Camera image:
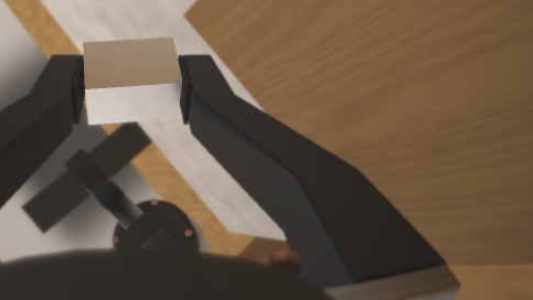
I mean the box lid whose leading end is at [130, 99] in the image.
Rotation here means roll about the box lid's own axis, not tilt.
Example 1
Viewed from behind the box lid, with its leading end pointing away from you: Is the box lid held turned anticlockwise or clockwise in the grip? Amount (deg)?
6° anticlockwise
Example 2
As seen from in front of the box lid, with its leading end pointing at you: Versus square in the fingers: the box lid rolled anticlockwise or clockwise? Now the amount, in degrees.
6° clockwise
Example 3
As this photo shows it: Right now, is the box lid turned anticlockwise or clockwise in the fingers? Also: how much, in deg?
6° anticlockwise
